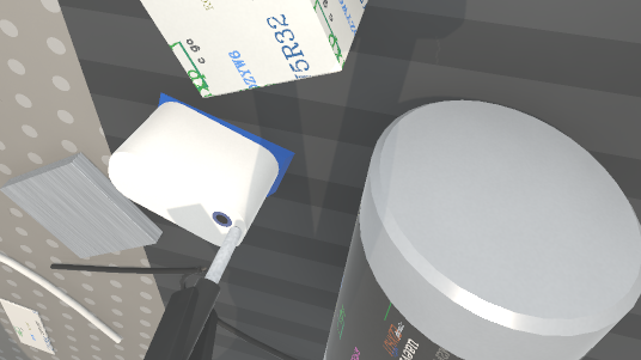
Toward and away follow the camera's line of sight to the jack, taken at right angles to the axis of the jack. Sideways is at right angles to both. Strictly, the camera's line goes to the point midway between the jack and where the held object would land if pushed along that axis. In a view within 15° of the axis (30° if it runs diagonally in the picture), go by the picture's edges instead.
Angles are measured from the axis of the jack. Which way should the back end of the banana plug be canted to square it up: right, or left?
It should be canted left.
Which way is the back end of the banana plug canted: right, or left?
It's canted right.
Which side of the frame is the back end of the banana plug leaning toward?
Right
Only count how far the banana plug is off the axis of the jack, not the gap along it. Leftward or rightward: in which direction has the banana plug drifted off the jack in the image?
Rightward
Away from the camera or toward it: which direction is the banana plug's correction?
Away from the camera.
